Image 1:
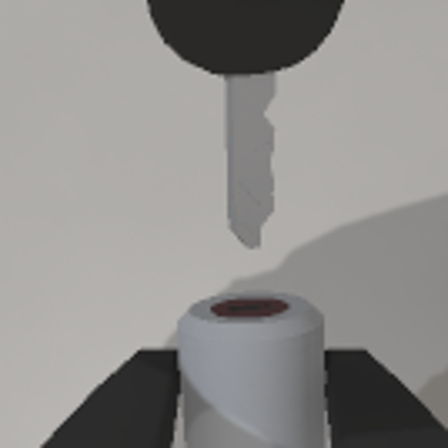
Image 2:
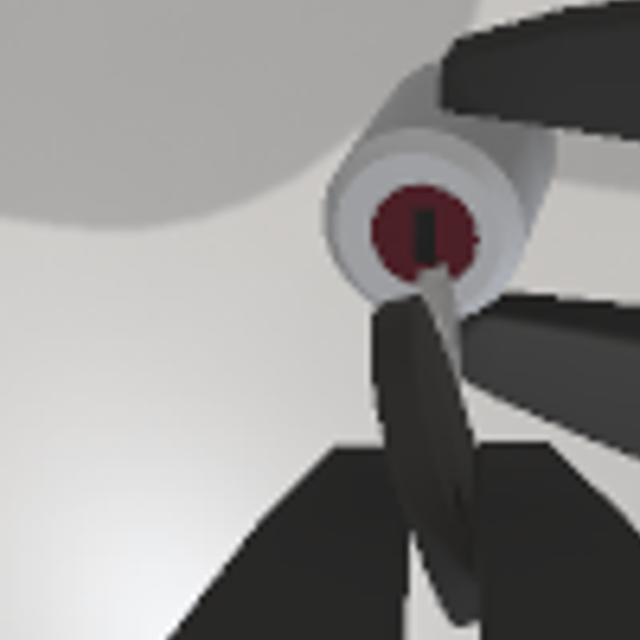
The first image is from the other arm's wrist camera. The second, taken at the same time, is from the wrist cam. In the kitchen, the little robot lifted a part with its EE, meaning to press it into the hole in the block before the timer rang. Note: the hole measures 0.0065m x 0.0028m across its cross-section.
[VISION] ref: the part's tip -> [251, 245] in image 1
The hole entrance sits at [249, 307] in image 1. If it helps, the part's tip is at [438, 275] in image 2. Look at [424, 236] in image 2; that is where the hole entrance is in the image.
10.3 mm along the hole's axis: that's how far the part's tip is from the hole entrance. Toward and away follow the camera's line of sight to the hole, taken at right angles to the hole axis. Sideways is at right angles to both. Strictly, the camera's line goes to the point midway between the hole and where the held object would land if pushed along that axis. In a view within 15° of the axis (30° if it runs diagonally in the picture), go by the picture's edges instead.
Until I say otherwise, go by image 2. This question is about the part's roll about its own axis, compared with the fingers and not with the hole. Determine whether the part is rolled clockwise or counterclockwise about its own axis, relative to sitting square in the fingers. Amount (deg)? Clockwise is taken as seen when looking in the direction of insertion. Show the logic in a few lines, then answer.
Across its leading end, its midline runs from [426, 279] to [449, 272]
Square in the fingers, that would run from [426, 276] to [449, 275]
So it's rolled about 16° counterclockwise
So: counterclockwise, 16°
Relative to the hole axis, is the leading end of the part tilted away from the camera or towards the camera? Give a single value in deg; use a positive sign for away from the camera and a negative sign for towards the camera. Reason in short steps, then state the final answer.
Leading end at [438, 275]
50 mm back along its center line: [439, 542]
If it were straight, that would be at [309, 535]
The difference has a component of 45.6 px towards the camera
At about 10.28 px/mm, that's 45.6 / 10.28 = 4.4 mm
Its back end leans asin(4.4 / 50) = 5° that way, so its leading end points away from the camera
So: +5
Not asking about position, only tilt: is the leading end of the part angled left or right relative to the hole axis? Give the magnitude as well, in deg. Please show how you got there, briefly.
Leading end at [438, 275]
50 mm back along its center line: [439, 542]
If it were straight, that would be at [309, 535]
The difference has a component of 117.4 px right
At about 12.75 px/mm, that's 117.4 / 12.75 = 9.2 mm
Its back end leans asin(9.2 / 50) = 11° that way, so its leading end points left
So: left, 11°
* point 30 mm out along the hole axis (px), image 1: [241, 103]
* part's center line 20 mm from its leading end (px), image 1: [250, 105]
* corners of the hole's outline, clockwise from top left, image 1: [227, 307], [269, 303], [272, 308], [230, 311]
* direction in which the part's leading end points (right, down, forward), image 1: [0.02, 0.87, 0.50]
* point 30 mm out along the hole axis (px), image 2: [358, 359]
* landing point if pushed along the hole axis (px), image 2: [456, 237]
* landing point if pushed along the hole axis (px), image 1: [254, 313]
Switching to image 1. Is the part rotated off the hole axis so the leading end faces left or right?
left
